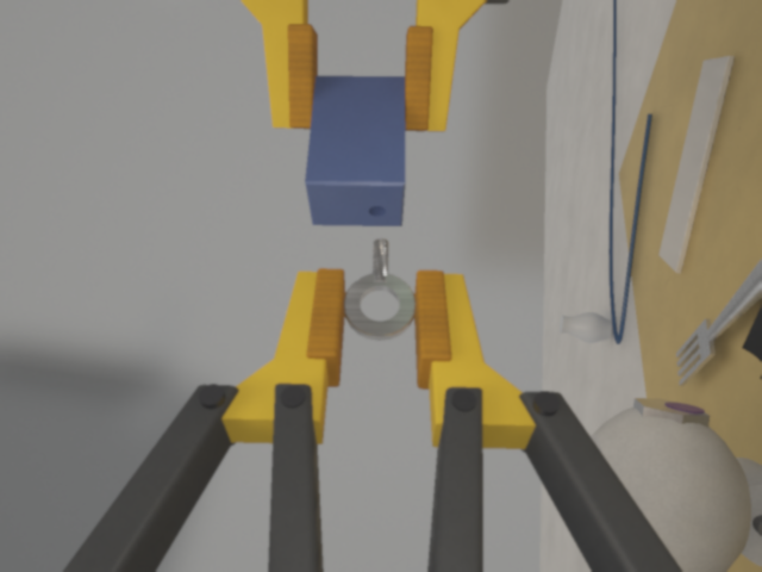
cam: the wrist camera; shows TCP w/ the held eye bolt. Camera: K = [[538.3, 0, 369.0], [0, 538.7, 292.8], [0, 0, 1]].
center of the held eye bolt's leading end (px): (380, 242)
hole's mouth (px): (377, 211)
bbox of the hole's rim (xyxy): [368, 206, 385, 216]
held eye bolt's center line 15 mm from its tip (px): (380, 295)
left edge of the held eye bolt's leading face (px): (372, 242)
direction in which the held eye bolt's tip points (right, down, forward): [0.02, -0.88, 0.48]
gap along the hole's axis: 7.0 mm
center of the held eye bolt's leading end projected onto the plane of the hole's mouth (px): (381, 219)
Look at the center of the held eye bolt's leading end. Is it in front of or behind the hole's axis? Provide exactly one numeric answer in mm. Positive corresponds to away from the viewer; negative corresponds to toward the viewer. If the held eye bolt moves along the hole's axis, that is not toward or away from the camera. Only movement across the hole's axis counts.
+3.3
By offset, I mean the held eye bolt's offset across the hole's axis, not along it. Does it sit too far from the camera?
Yes.
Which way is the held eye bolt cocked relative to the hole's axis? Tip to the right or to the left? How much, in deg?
0 deg
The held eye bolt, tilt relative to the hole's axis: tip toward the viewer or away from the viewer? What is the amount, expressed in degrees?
0 deg
